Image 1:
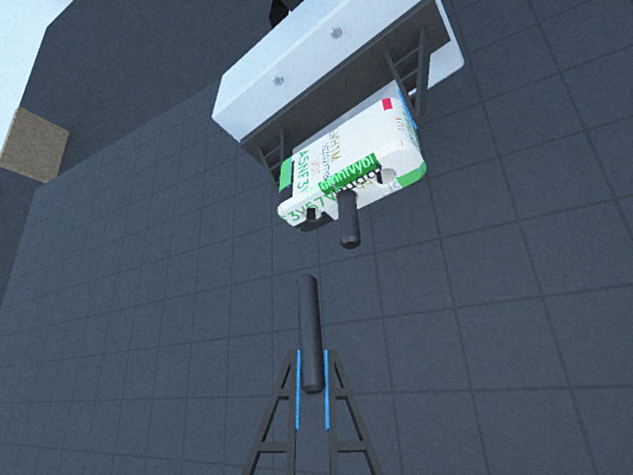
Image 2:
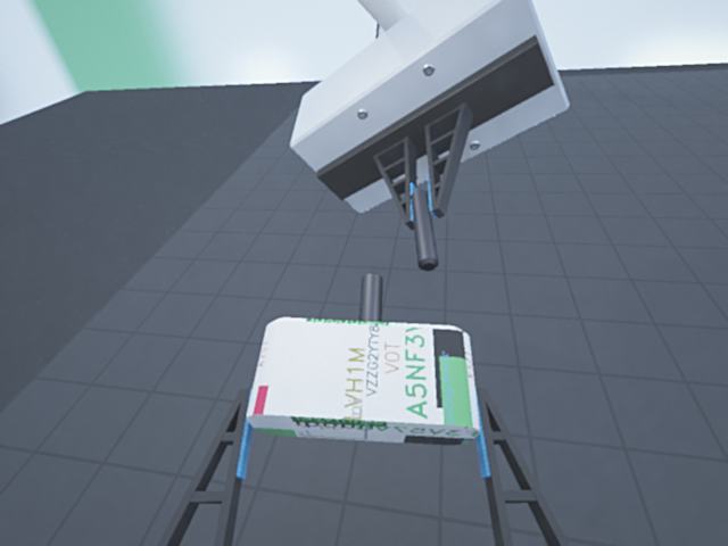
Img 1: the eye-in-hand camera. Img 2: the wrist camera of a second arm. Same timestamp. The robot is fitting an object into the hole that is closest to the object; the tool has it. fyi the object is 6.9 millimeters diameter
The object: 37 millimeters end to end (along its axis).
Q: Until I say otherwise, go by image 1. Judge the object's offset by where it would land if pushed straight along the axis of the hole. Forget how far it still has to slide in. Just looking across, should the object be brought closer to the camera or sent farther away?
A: closer
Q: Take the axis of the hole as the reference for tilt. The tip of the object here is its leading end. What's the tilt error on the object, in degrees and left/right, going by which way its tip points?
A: 4° left
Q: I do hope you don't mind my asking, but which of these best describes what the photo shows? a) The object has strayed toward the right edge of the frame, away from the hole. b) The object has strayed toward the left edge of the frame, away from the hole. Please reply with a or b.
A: b
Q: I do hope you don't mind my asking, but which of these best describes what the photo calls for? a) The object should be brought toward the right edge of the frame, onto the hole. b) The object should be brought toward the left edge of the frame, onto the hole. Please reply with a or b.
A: a
